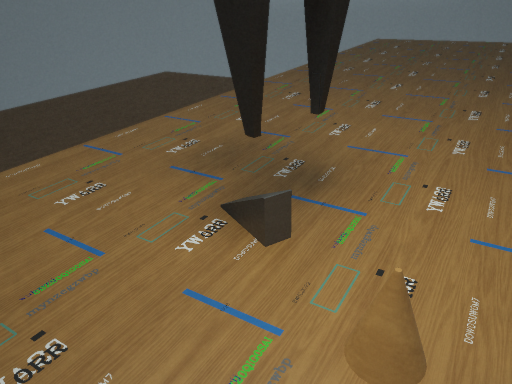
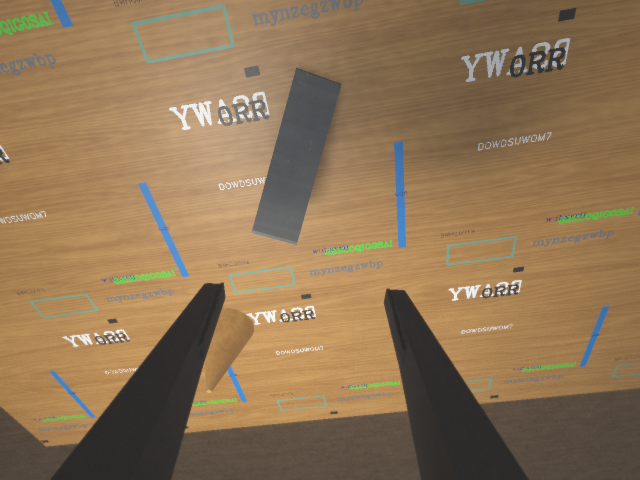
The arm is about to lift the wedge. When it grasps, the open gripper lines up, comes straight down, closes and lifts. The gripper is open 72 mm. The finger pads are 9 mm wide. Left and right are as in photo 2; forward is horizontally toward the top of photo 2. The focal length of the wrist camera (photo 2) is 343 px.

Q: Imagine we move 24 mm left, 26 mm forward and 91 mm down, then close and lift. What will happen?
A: It's held firmly, and lifts cleanly.

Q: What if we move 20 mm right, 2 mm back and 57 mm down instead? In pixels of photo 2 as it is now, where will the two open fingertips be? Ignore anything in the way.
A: (281, 228) and (401, 233)

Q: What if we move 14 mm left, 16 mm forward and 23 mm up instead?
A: (165, 298) and (362, 305)

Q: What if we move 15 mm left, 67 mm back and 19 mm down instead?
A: (222, 354) and (343, 358)

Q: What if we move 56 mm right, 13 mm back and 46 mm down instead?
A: (342, 254) and (464, 259)

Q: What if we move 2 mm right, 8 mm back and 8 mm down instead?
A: (236, 292) and (385, 297)

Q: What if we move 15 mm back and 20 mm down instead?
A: (238, 286) and (375, 291)

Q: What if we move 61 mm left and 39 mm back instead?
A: (115, 349) and (258, 353)
